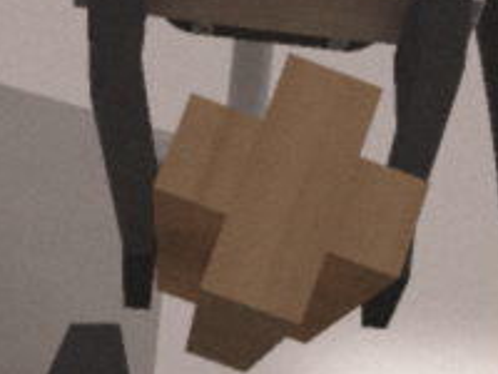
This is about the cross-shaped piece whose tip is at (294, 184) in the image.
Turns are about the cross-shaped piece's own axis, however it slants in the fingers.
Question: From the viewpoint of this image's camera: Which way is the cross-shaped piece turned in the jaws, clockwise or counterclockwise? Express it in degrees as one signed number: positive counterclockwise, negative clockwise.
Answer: -15

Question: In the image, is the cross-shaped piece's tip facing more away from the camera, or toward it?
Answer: toward

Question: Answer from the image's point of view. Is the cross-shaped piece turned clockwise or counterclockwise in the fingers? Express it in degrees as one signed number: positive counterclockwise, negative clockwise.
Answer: -15

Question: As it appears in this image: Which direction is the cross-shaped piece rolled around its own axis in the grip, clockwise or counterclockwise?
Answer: clockwise

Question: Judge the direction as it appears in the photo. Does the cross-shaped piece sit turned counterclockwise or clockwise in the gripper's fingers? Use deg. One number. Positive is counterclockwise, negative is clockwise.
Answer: -15
